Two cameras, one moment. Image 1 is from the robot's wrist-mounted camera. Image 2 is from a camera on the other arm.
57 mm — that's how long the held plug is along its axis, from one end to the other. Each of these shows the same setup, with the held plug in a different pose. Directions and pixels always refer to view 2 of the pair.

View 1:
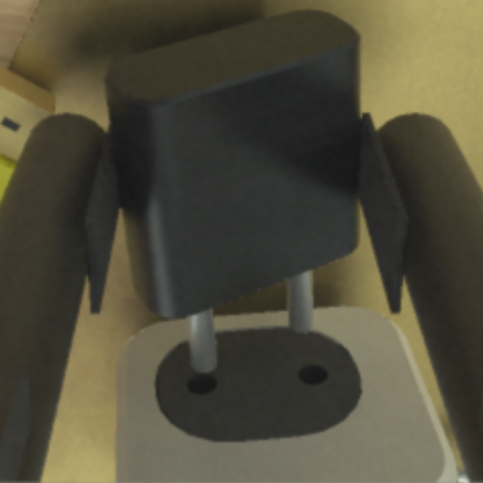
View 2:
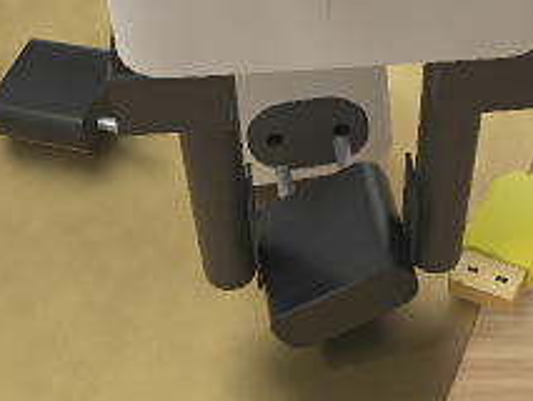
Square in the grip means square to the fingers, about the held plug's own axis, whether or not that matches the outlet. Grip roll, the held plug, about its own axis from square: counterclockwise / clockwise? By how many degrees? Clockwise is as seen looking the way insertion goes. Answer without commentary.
26.7 degrees counterclockwise

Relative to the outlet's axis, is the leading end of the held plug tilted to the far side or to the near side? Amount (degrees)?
3.4 degrees to the far side
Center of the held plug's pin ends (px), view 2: (311, 154)

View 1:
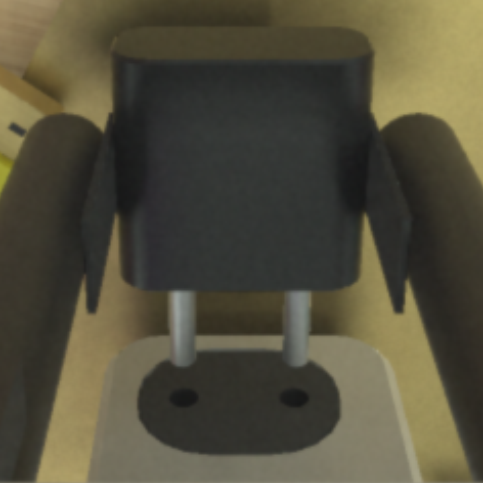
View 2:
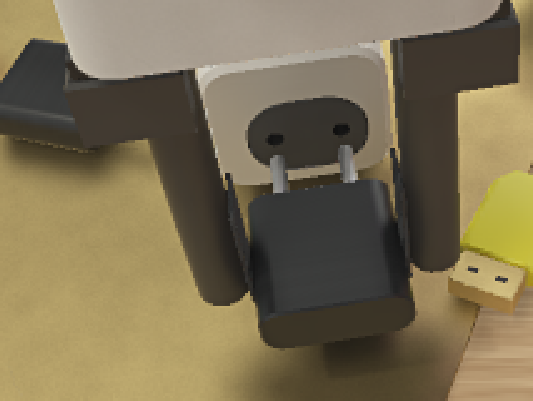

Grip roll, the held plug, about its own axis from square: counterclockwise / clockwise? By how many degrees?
0.0 degrees

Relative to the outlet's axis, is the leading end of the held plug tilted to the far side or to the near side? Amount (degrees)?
0.0 degrees
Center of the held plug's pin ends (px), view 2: (311, 154)

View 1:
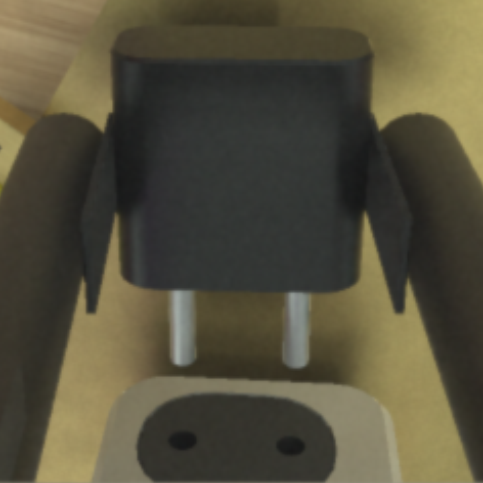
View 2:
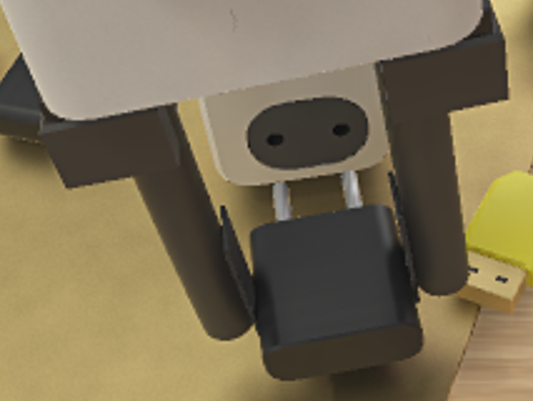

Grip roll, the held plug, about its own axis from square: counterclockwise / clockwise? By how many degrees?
2.1 degrees clockwise

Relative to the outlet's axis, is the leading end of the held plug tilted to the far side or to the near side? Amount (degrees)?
1.1 degrees to the far side
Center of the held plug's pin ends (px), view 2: (314, 180)

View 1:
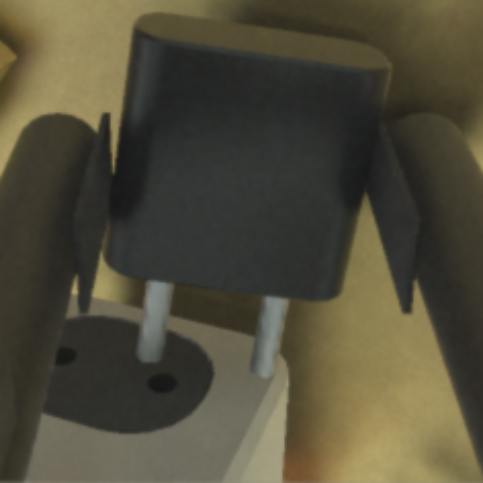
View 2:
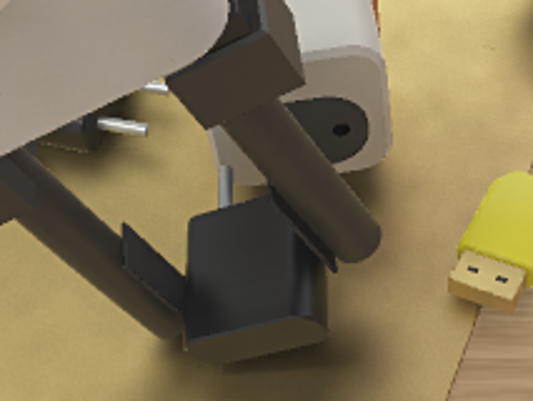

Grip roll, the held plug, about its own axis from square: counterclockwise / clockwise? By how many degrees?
0.4 degrees counterclockwise

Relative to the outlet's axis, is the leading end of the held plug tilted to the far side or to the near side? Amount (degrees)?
7.3 degrees to the near side
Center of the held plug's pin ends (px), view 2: (254, 159)

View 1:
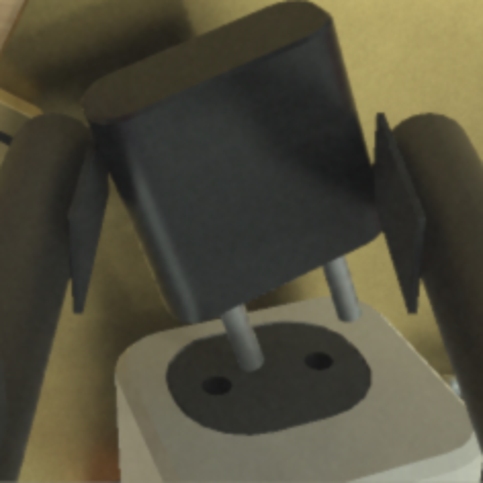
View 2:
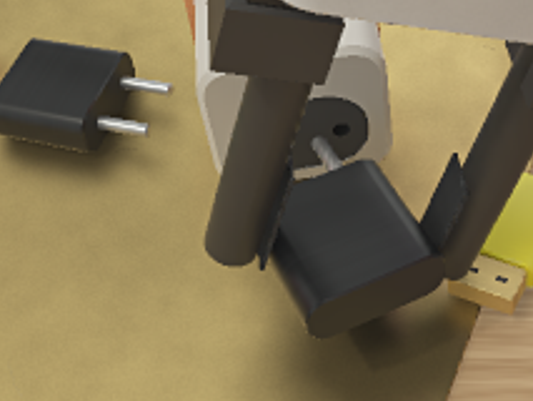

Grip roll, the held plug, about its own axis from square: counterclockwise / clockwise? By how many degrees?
19.6 degrees counterclockwise

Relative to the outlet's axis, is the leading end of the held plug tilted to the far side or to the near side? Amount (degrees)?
0.8 degrees to the far side
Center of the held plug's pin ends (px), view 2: (287, 152)
